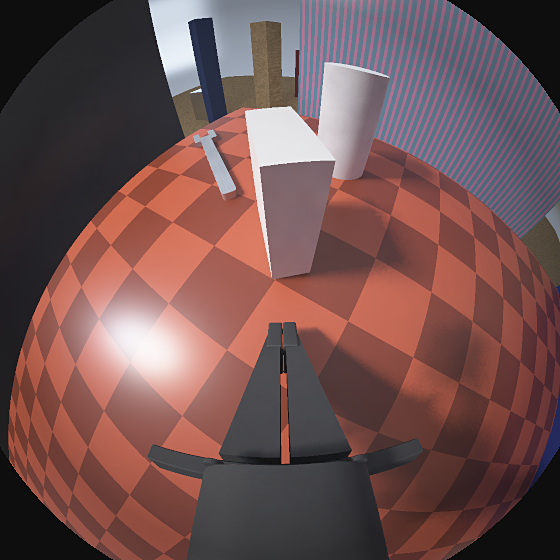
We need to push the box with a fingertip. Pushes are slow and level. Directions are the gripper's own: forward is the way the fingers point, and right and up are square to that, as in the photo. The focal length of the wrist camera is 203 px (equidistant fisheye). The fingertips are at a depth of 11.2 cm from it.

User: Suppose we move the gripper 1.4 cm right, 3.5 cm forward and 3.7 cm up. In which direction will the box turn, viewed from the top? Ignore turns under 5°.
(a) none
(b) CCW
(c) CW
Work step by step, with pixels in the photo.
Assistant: The push goes from (282, 336) to (301, 256).
In the photo, it goes mostly up.
The center of mass is at (280, 194). Projected to the push's height, it's at (281, 228).
The push's line passes right of the center of mass.
Pushing up, right of the center of mass, turns it counterclockwise.
Answer: b

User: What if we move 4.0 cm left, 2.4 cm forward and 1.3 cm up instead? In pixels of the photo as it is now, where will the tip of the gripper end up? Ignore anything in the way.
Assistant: (222, 299)

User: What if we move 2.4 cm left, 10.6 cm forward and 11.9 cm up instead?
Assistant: (253, 162)

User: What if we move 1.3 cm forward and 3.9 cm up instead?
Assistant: (280, 263)
